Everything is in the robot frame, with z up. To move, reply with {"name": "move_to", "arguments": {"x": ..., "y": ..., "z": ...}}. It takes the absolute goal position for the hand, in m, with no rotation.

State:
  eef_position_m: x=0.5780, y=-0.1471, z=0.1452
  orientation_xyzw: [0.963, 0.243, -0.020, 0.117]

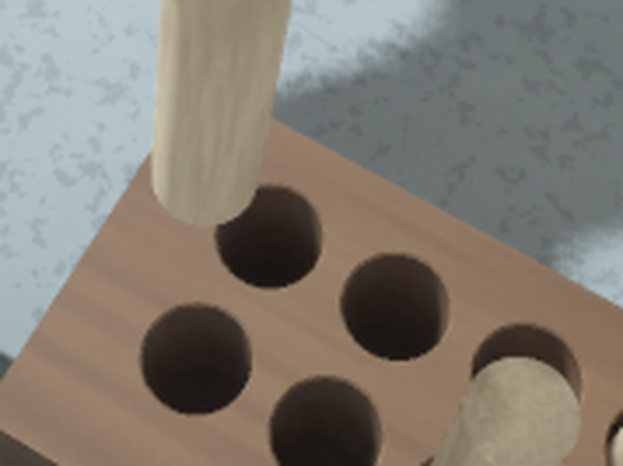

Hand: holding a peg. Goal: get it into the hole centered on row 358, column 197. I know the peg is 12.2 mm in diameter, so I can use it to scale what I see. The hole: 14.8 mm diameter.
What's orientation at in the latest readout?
[0.963, 0.243, -0.020, 0.117]
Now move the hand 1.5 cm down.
{"name": "move_to", "arguments": {"x": 0.5780, "y": -0.1471, "z": 0.1302}}
